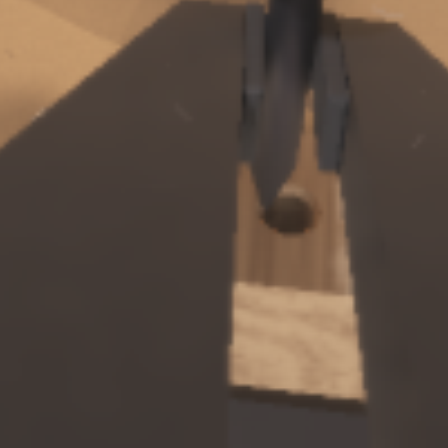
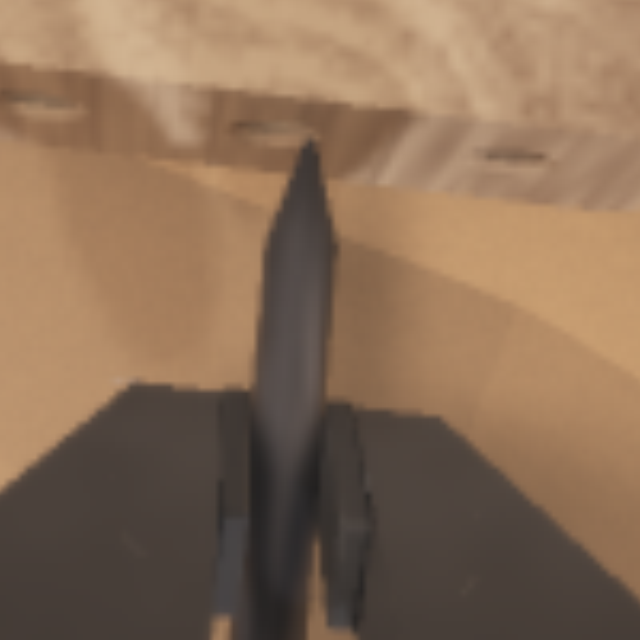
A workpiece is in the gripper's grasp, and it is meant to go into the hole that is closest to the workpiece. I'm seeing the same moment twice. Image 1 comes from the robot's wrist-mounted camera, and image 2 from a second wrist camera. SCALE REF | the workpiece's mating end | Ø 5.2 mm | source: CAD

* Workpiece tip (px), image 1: (265, 207)
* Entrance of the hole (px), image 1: (288, 209)
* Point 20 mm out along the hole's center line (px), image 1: (312, 68)
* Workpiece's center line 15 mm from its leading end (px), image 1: (278, 112)
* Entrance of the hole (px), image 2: (274, 134)
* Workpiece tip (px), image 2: (310, 140)
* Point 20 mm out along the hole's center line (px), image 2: (245, 414)
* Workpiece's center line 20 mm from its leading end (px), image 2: (286, 417)
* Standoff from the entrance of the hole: 0.2 mm
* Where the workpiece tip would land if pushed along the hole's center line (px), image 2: (310, 137)
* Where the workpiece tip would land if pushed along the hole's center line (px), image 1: (264, 208)
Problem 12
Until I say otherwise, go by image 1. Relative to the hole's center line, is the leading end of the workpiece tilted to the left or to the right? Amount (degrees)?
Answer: 0°
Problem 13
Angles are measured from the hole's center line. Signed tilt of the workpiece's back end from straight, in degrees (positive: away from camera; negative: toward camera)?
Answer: -5°
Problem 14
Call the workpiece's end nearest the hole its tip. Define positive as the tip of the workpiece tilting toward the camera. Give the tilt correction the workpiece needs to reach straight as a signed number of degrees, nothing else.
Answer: 5
